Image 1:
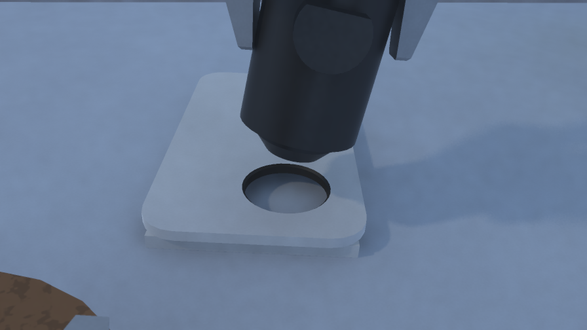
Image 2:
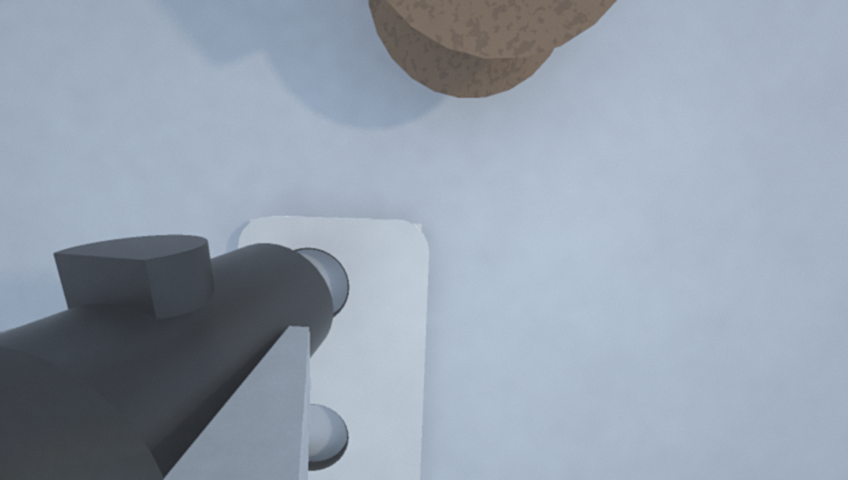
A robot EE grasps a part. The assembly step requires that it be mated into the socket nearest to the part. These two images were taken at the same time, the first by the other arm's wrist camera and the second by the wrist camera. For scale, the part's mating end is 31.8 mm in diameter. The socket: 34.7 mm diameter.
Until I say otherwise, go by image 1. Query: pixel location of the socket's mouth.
(286, 186)
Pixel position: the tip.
(292, 149)
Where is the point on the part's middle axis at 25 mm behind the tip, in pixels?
(307, 88)
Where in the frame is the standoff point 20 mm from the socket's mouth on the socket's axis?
(288, 144)
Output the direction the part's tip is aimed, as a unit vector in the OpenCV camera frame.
[-0.22, 0.88, 0.43]
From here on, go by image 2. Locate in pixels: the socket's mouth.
(309, 286)
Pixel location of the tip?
(289, 292)
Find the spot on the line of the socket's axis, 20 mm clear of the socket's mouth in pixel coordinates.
(293, 301)
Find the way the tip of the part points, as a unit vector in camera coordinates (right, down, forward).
[0.13, -0.22, 0.97]
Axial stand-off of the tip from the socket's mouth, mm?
20 mm
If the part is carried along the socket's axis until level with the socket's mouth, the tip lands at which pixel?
(305, 278)
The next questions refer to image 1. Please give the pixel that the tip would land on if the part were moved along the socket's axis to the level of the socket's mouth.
(289, 191)
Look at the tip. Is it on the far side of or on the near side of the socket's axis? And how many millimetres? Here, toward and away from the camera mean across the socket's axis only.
4 mm to the near side
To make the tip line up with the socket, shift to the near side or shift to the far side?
far side
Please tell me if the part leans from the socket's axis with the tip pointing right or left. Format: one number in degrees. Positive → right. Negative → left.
-9.7
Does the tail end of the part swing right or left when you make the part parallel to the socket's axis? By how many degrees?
9.7 deg left
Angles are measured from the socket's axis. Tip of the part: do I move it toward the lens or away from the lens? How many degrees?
Away from the lens, 6.3°
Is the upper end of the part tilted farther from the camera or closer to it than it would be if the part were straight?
farther
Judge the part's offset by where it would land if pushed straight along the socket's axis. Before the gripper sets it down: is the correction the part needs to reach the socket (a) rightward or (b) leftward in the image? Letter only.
b
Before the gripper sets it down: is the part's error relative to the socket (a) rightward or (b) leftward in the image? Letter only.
a
